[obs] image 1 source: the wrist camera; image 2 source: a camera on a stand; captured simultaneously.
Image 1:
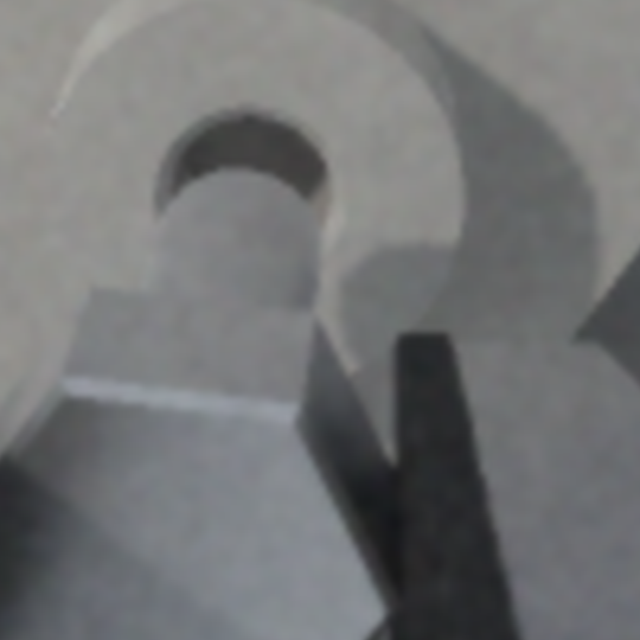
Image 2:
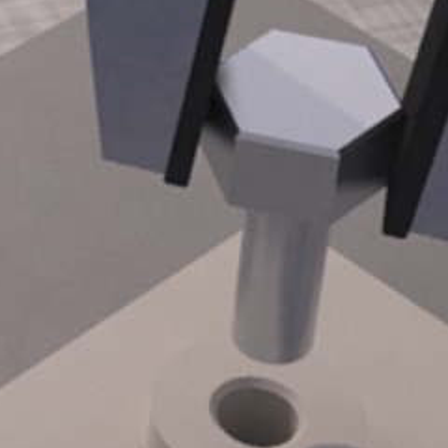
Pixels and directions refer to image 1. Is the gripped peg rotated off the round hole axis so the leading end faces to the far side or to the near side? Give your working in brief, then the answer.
Leading end at [241, 241]
30 mm back along its center line: [170, 551]
If it were straight, that would be at [212, 521]
The difference has a component of 35.6 px to the far side
At about 23.69 px/mm, that's 35.6 / 23.69 = 1.5 mm
Its rear end leans asin(1.5 / 30) = 3° that way, so its leading end points to the near side
Answer: Near side
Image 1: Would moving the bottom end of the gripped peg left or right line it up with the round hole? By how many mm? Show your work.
Leading end at [241, 241], round hole at [251, 198]
Gap along the axis ≈ 9.0 mm
Pushed straight in, it lands at [248, 178]
Its miss has a component of 4.8 px left
Scale that way ≈ 19.45 px/mm
Offset = 4.8 / 19.45 = 0.2 mm
Answer: Right, 0.2 mm
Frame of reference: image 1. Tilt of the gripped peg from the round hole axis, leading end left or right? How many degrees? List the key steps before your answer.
Leading end at [241, 241]
30 mm back along its center line: [170, 551]
If it were straight, that would be at [212, 521]
The difference has a component of 39.1 px left
At about 25.76 px/mm, that's 39.1 / 25.76 = 1.5 mm
Its rear end leans asin(1.5 / 30) = 3° that way, so its leading end points right
Answer: Right, 3 deg
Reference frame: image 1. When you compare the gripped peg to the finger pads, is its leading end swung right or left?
Right
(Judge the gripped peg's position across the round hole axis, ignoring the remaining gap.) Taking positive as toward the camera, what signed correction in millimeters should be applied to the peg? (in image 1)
-1.1 mm
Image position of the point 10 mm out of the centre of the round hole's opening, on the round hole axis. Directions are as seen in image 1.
[243, 270]
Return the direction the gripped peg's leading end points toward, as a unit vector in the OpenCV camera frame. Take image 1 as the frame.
[0.11, -0.26, 0.96]
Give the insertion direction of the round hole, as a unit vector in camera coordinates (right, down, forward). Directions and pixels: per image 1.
[0.05, -0.22, 0.97]
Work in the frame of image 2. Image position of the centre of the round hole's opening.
[258, 411]
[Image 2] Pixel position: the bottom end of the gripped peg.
[271, 340]
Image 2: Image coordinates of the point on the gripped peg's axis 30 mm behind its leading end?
[302, 109]
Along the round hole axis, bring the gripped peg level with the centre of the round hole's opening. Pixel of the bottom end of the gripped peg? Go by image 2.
[258, 403]
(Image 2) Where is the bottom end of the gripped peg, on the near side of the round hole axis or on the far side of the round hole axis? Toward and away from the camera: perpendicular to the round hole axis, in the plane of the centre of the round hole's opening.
Far side
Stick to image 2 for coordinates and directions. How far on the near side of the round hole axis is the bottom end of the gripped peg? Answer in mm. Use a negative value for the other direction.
-1.1
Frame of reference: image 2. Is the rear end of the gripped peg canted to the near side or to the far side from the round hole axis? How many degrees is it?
Near side, 3 deg
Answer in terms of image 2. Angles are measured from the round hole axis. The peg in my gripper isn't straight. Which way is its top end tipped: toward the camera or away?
Toward the camera.
